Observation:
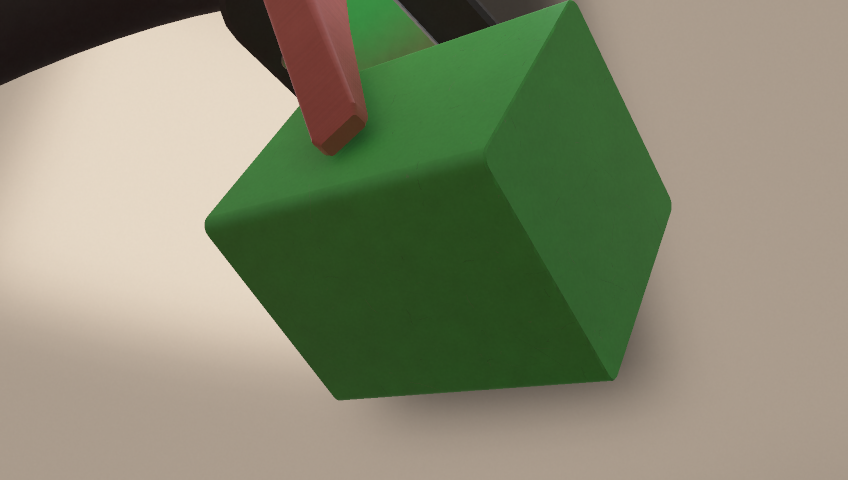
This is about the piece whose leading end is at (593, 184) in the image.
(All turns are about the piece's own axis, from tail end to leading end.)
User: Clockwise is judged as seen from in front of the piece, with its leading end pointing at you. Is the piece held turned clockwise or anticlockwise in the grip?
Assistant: clockwise
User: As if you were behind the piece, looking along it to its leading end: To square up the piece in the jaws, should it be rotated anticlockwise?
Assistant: no
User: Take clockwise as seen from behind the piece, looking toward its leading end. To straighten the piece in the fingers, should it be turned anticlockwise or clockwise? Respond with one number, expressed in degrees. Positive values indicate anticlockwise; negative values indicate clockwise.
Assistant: -6.5
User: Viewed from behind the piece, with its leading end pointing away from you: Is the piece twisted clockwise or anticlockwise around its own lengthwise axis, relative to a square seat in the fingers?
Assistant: anticlockwise
